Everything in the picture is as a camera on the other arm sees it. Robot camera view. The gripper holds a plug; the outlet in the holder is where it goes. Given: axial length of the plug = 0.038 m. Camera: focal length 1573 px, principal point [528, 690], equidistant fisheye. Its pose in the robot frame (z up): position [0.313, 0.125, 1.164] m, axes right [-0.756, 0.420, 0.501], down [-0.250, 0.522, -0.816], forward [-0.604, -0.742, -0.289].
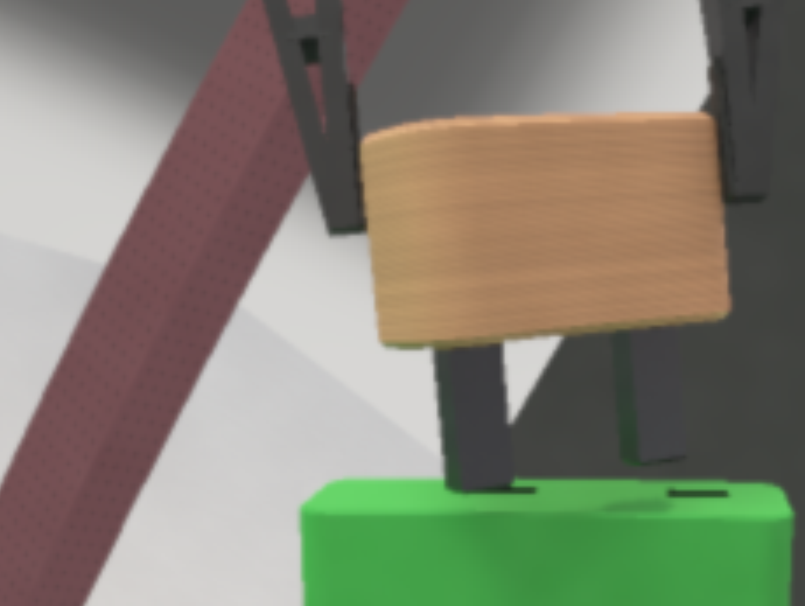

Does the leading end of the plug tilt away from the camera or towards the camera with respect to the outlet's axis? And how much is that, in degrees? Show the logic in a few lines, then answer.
If it were straight, the plug would be seen about 80° from end-on
It's seen about 82° from end-on
Its rear end leans 82 - 80 = 2° away from the camera, so its leading end points towards the camera
=> 2° towards
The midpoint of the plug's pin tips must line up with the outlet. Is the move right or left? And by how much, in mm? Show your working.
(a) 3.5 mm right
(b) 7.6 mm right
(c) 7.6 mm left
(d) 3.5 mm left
Leading end at [570, 475], outlet at [601, 491]
Gap along the axis ≈ 3.3 mm
Pushed straight in, it lands at [569, 505]
Its miss has a component of 31.4 px left
Scale that way ≈ 8.96 px/mm
Offset = 31.4 / 8.96 = 3.5 mm
=> a
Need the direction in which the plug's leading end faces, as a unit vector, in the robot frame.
[-0.47, 0.34, -0.82]
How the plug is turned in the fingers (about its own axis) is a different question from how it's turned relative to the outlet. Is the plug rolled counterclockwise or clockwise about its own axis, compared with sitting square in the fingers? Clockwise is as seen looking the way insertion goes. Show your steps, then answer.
Across its leading end, its midline runs from [453, 494] to [677, 458]
Square in the fingers, that would run from [440, 488] to [698, 464]
So it's rolled about 25° counterclockwise
=> counterclockwise
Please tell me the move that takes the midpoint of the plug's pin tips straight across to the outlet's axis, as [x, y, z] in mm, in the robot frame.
[-7.1, -5.7, 1.6]
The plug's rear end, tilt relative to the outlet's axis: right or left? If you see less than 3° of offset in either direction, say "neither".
left
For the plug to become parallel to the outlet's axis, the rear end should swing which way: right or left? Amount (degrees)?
5° right
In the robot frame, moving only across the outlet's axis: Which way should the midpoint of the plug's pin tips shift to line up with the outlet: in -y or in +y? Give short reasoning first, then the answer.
Move right ≈ 3.5 mm, along [-0.74, 0.45, 0.50]
Move away from the camera ≈ 8.5 mm, along [-0.53, -0.85, -0.01]
y: 3.5 × 0.45 + 8.5 × -0.85 = -5.6 mm
=> -y
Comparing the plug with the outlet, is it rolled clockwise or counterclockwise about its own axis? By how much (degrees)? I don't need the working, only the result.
34° counterclockwise
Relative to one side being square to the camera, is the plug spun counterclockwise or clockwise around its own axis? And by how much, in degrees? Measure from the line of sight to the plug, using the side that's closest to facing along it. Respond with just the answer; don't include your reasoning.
30° counterclockwise
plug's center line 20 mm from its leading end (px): [554, 291]
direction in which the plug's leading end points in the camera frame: [0.09, 0.96, 0.27]
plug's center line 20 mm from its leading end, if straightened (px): [570, 291]
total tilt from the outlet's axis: 5°
